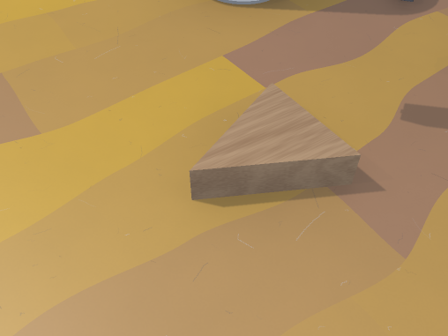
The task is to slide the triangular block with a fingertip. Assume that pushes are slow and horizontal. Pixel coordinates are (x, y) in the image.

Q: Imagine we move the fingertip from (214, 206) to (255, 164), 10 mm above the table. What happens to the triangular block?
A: It slides, and turns clockwise by about 20° (seen from above).
